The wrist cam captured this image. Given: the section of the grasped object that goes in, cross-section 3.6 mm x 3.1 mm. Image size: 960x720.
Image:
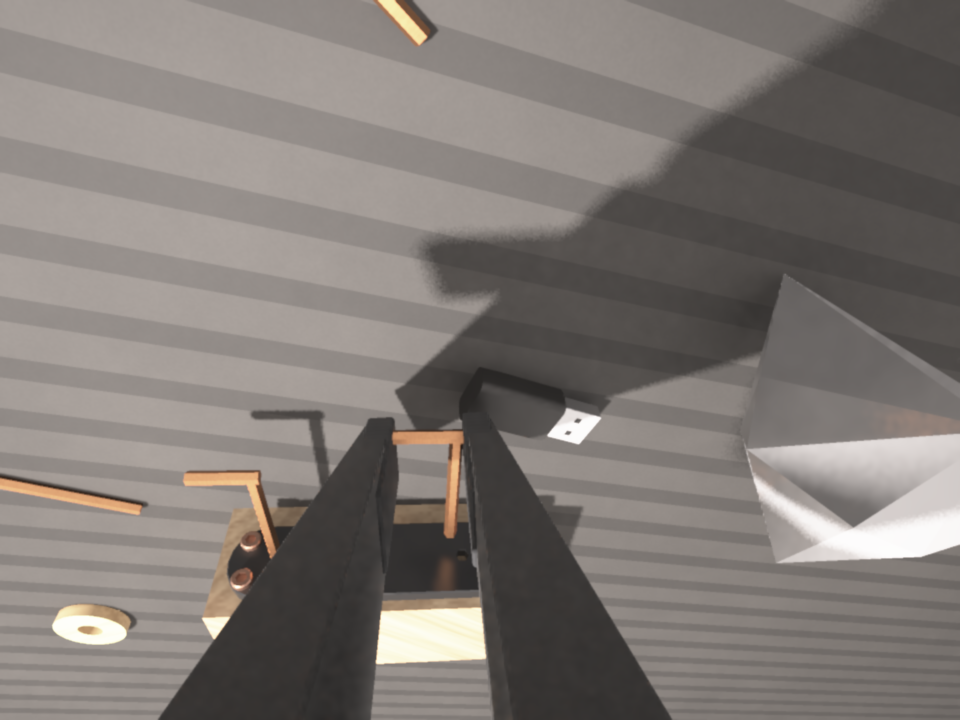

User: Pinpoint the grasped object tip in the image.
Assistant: (450, 533)
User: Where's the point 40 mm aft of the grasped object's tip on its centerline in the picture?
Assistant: (455, 447)
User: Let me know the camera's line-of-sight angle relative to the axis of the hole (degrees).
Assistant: 29°
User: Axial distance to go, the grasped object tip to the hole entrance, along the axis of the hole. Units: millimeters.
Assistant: 6.8 mm
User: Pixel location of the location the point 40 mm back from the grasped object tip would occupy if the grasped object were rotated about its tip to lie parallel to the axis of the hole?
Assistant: (456, 447)
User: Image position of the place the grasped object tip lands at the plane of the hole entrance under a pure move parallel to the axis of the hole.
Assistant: (449, 545)
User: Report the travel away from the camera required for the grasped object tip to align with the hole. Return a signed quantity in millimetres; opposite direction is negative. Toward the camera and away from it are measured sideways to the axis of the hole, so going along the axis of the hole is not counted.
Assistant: -2.6
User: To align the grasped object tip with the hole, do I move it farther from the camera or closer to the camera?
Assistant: Closer
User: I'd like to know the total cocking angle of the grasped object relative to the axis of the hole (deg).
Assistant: 0°
